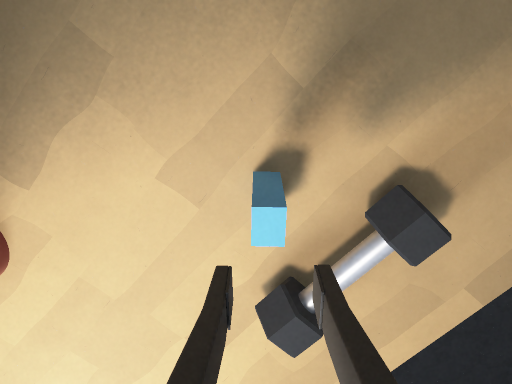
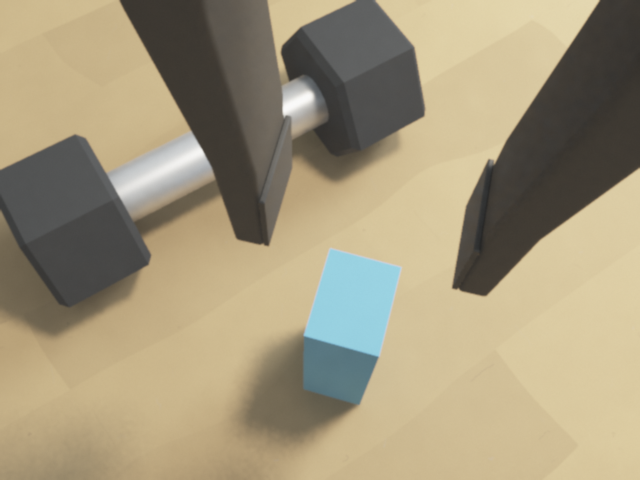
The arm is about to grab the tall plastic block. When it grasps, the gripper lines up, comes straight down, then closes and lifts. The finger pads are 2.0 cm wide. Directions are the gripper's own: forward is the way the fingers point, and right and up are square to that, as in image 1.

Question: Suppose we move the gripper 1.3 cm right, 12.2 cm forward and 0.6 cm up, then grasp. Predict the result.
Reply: A finger hits the tall plastic block on the way in.

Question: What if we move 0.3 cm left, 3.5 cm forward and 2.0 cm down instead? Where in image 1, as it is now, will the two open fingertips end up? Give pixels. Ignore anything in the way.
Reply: (233, 275) and (298, 274)

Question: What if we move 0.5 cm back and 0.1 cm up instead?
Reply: (231, 288) and (314, 287)
